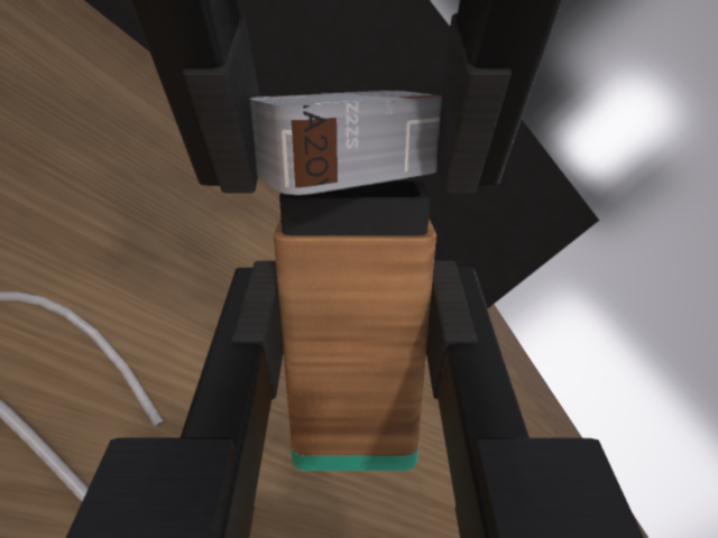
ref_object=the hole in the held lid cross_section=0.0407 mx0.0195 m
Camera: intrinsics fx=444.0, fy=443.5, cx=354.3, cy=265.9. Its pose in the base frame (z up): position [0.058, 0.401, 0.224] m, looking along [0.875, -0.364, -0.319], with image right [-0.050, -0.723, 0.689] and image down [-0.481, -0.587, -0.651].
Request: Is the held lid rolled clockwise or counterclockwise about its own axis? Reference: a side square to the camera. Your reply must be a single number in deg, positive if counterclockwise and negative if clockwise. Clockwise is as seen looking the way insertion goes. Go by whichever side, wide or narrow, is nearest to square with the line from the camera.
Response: 30

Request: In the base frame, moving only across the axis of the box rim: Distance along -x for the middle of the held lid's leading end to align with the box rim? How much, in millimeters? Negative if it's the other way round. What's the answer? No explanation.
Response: -3.7

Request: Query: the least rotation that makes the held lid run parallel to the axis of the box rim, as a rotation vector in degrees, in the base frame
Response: [0, 0, 0]

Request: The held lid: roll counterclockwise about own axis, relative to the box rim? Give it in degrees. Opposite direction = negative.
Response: 31

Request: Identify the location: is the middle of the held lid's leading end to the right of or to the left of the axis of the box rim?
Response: Left

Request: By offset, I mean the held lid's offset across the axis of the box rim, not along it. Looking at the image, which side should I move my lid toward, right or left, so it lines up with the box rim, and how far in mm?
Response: Right, 1.5 mm

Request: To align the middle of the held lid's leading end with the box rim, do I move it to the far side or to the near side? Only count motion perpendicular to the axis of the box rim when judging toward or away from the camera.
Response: Far side

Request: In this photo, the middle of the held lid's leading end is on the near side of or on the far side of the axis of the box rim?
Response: Near side

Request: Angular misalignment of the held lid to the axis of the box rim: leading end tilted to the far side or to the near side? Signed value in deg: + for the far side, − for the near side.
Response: 0

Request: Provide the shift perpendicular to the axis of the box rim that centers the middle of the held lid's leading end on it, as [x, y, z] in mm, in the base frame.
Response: [3.7, -1.4, 1.0]

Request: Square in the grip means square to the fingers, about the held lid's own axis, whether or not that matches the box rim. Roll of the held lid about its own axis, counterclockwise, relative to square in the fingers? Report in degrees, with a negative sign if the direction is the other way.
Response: 31
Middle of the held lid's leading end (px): [349, 173]
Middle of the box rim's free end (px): [354, 188]
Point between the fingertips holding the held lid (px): [349, 160]
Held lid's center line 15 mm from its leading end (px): [348, 114]
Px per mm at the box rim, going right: 3.6
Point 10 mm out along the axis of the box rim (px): [354, 152]
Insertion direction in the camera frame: [0.00, 0.90, 0.43]
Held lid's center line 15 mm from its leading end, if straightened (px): [348, 114]
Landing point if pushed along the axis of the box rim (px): [349, 192]
